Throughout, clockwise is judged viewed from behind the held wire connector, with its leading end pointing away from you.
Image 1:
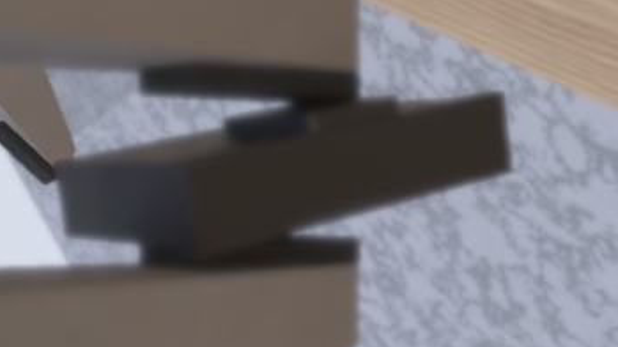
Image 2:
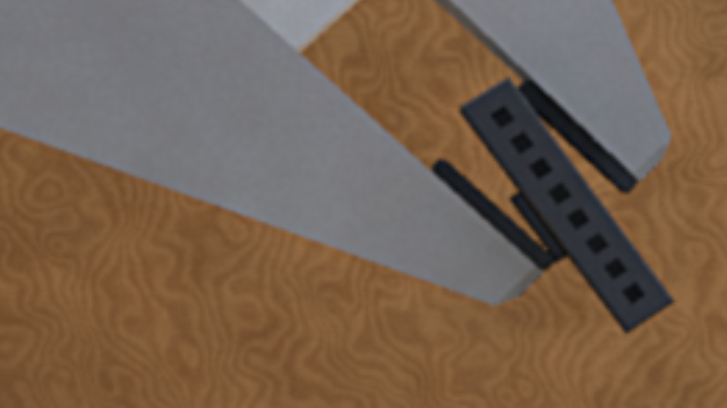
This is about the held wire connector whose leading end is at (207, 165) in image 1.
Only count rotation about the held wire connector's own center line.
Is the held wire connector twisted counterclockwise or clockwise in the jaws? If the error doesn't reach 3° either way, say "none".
Counterclockwise
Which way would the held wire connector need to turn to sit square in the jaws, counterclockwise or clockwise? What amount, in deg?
11° clockwise
